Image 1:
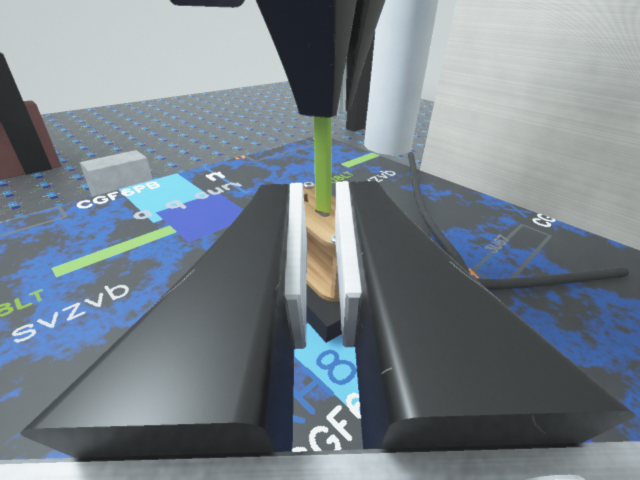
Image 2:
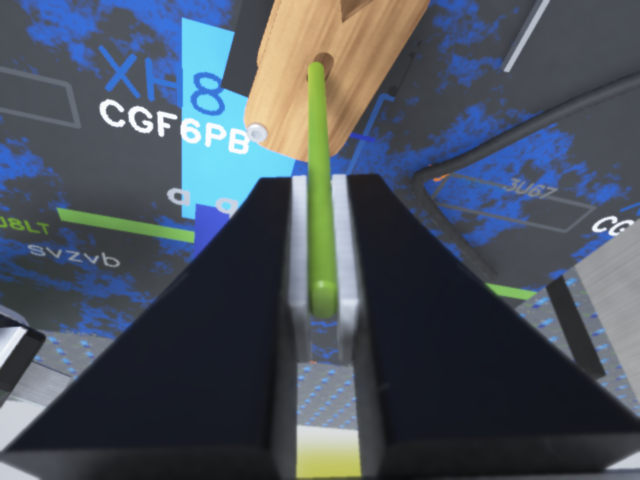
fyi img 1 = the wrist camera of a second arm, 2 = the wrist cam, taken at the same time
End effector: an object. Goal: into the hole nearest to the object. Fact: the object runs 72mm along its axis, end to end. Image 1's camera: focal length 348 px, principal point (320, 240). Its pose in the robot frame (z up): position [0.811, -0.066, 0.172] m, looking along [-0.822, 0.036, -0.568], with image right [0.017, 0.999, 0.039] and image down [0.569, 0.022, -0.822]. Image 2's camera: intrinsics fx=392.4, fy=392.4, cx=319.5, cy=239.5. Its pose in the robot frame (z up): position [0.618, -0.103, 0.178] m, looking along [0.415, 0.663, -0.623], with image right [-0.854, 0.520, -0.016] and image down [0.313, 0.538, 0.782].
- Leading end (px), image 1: (323, 210)
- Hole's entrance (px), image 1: (322, 212)
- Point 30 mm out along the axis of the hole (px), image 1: (324, 159)
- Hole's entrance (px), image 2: (320, 70)
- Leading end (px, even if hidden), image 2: (316, 78)
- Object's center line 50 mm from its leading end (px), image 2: (320, 202)
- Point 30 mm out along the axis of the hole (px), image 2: (318, 140)
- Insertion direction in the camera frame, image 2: [0.02, -0.78, 0.62]
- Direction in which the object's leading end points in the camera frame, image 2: [-0.02, -0.73, 0.68]
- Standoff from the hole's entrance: 1.9 mm
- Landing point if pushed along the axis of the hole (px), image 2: (316, 74)
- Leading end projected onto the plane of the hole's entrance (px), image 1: (323, 213)
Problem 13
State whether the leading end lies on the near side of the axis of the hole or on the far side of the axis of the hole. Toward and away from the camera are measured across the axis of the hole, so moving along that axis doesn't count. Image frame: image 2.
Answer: Far side
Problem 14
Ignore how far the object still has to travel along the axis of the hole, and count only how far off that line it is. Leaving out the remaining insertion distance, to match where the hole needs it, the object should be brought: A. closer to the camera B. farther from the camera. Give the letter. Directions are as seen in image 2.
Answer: A
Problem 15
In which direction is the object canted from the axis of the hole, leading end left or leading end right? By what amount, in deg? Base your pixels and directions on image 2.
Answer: Left, 1.9 degrees
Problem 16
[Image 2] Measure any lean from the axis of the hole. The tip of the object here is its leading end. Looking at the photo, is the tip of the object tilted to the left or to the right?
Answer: To the left.
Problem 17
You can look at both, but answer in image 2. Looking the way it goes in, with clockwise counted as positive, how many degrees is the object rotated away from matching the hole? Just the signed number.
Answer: -25.3
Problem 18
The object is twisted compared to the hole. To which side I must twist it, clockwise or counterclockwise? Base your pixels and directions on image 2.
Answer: Clockwise
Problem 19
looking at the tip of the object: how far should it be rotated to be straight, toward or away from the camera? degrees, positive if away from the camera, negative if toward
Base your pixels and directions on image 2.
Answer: -4.7°
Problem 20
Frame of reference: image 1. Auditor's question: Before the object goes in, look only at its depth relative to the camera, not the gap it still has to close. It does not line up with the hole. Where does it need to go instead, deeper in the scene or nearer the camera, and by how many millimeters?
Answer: Deeper in the scene, 1.4 mm
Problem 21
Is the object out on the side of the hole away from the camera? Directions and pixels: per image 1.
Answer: No
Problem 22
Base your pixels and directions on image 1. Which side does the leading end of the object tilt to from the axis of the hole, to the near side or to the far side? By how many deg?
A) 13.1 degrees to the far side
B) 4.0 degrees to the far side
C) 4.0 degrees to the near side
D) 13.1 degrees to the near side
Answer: C
